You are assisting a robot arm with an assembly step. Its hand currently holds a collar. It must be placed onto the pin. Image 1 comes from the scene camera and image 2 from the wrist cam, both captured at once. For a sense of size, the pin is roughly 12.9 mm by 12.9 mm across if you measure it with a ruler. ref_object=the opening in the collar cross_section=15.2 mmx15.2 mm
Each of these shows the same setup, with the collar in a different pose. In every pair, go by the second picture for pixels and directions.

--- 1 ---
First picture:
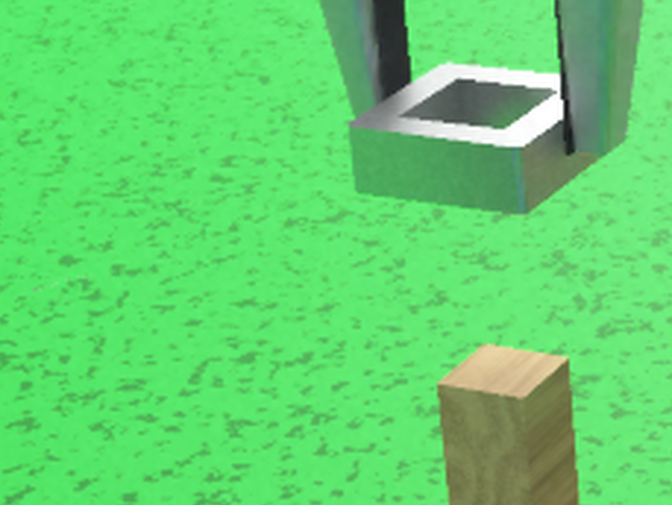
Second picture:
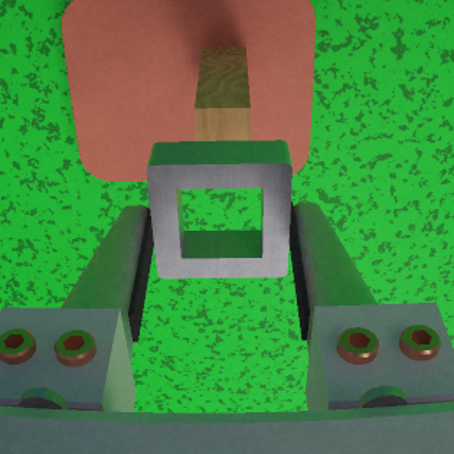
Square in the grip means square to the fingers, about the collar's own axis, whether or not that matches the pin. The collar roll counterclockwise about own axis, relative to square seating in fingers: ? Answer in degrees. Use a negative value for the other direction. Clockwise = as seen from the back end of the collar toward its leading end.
0.0

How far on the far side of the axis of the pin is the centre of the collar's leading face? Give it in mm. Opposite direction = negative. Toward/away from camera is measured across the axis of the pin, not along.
0

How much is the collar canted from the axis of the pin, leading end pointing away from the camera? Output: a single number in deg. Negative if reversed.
0.0

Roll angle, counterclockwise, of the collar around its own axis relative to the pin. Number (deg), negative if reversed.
0.0

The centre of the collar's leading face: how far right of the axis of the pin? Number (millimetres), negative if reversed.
0

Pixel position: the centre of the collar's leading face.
[221, 198]

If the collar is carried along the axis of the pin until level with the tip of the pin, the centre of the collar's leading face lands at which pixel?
[222, 133]

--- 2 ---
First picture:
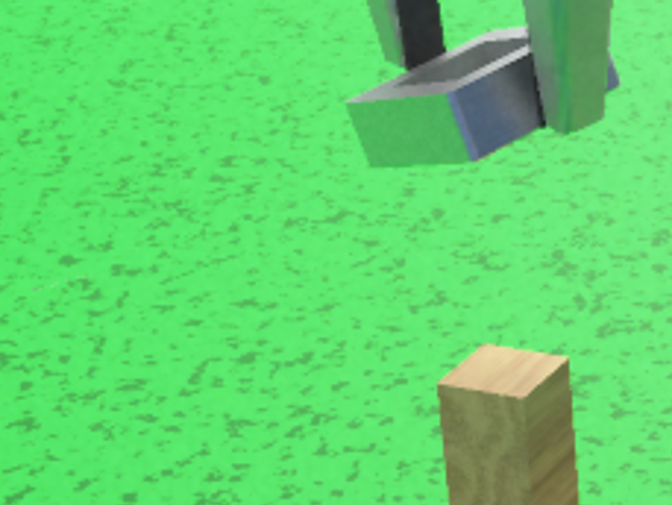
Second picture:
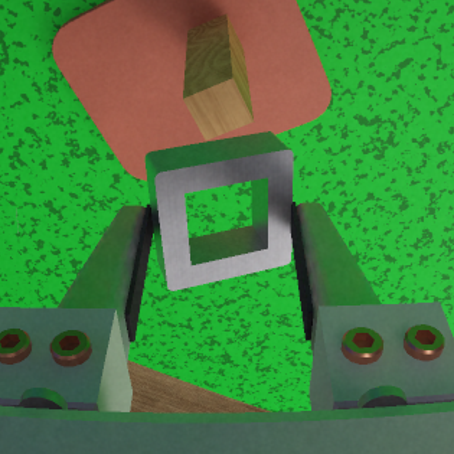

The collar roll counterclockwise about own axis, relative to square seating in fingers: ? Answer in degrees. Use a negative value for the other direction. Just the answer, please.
1.3

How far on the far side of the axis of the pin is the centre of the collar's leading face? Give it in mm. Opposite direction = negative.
1

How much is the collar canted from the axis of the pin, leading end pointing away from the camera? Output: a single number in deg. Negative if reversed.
7.7

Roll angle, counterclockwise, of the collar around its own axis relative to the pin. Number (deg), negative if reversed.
-22.9

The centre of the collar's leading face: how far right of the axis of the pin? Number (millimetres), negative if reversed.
-2

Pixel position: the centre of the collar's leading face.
[214, 199]

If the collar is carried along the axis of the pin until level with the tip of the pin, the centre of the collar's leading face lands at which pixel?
[212, 113]

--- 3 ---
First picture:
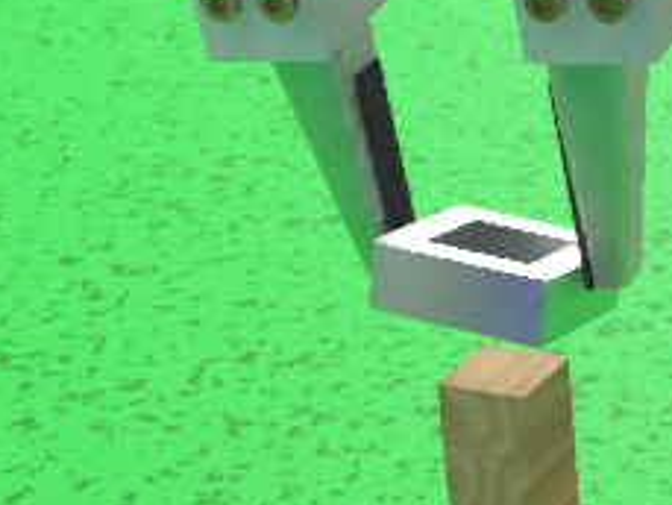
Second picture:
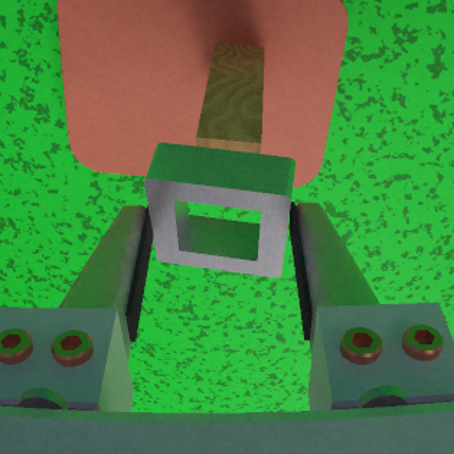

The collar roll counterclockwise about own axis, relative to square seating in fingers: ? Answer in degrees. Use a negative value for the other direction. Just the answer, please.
-1.1

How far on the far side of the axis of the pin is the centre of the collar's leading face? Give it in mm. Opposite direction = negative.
0

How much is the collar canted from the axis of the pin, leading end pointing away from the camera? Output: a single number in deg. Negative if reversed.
-11.5

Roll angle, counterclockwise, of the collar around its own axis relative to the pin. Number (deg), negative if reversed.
2.5

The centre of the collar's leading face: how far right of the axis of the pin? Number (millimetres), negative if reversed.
0

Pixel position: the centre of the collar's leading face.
[225, 194]

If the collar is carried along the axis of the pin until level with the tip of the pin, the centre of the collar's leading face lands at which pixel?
[228, 167]
